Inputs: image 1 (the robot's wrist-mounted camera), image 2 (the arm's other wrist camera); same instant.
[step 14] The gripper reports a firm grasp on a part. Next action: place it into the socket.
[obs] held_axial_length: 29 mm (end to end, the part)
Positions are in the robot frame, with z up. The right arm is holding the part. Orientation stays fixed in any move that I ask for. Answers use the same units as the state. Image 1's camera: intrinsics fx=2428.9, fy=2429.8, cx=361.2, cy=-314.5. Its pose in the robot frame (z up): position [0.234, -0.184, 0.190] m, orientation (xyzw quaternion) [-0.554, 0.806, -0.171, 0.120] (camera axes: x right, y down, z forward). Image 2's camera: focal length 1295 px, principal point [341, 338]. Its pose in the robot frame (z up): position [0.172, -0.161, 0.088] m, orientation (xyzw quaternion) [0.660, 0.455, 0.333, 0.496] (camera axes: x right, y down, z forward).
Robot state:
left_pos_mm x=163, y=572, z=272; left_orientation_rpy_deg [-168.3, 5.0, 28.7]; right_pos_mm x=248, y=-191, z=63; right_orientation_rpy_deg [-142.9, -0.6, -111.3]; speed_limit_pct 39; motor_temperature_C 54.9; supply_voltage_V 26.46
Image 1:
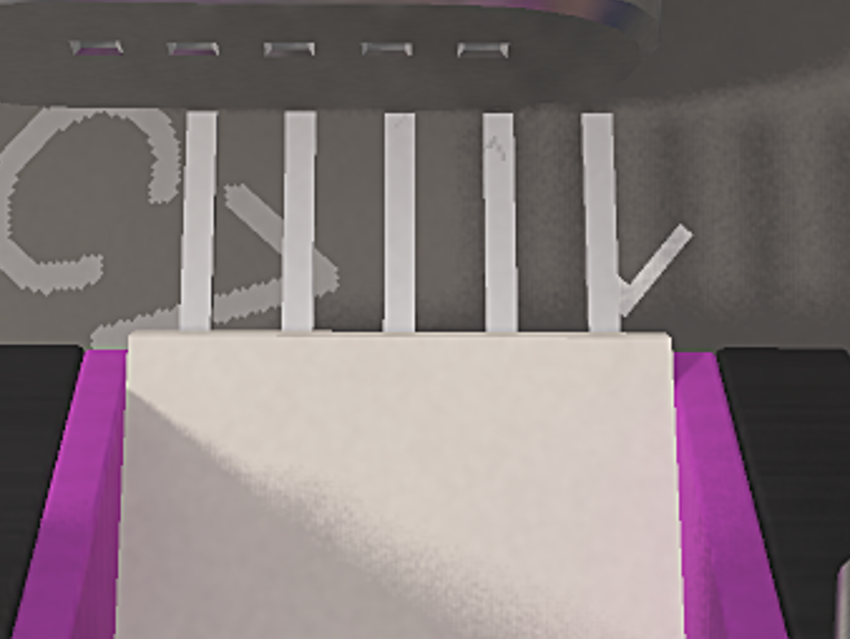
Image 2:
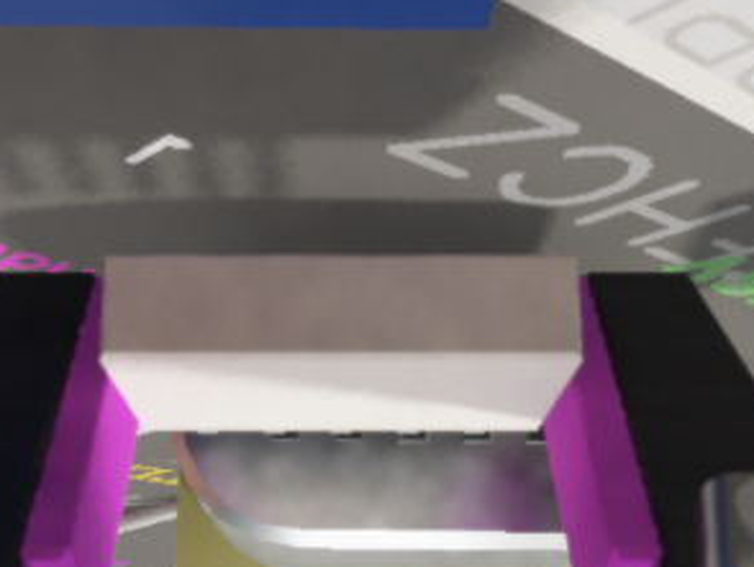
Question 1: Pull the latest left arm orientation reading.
[-168.3, 5.0, 28.7]

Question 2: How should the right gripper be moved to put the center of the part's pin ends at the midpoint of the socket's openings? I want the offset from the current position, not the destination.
x=6, y=4, z=-1
